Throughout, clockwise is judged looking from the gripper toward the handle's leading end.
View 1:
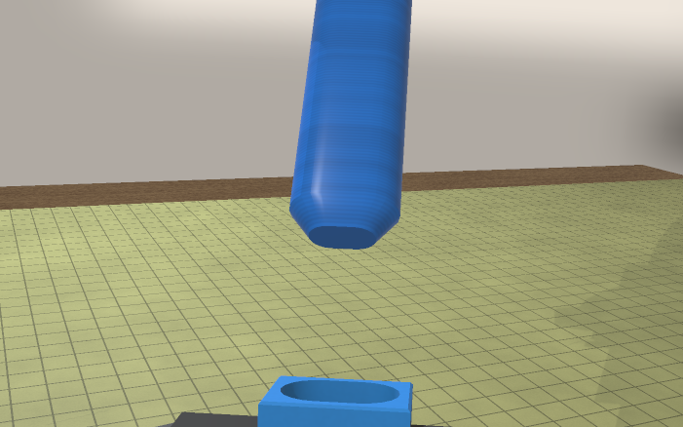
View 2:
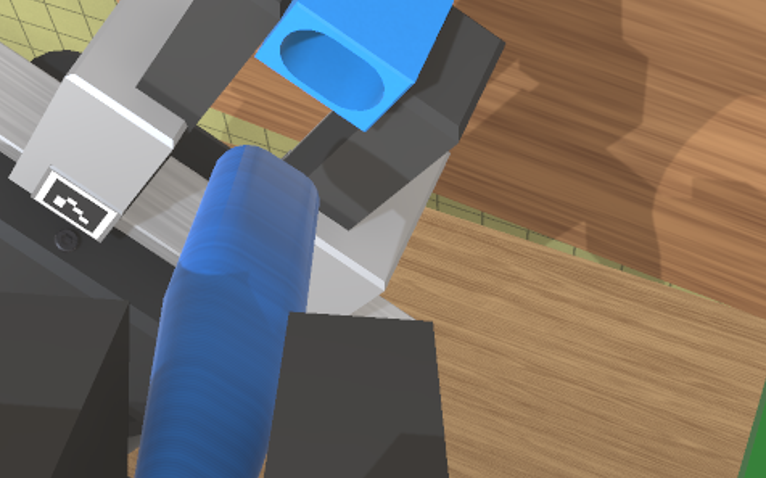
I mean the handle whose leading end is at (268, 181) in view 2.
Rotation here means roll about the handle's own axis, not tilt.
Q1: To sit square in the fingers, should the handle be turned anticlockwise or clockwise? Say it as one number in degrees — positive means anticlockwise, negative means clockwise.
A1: 30.5
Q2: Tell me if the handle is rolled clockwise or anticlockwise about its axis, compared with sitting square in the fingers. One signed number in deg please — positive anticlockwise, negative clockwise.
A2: -30.5
